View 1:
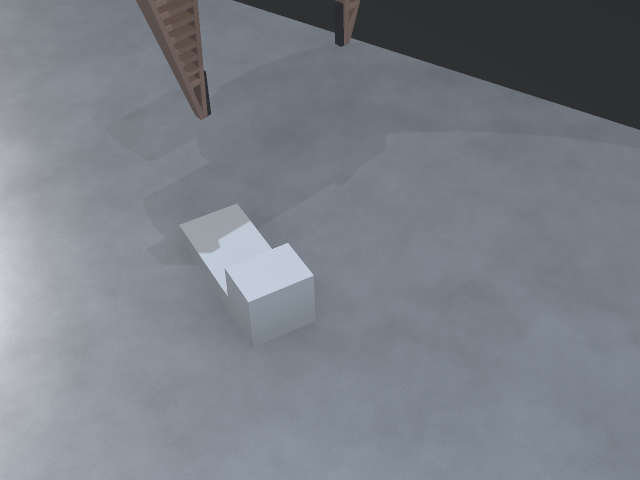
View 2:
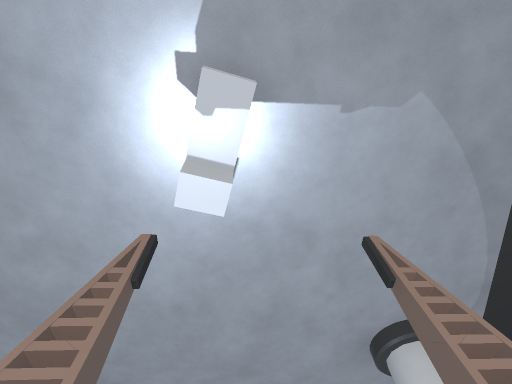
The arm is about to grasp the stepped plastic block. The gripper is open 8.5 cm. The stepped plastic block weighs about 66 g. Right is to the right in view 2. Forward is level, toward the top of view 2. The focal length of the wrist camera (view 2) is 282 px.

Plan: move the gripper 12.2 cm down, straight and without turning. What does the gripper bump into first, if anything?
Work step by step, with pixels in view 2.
Path of the gripper's tip: (262, 239) to (252, 145)
Height above the table: 12.6 cm to 0.4 cm
After 11.4 cm, a finger hits the stepped plastic block at (194, 144).
Answer: The stepped plastic block

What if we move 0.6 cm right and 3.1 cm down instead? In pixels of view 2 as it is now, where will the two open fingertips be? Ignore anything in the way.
(185, 200) and (350, 203)

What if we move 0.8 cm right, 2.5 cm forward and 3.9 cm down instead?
(187, 147) and (357, 152)
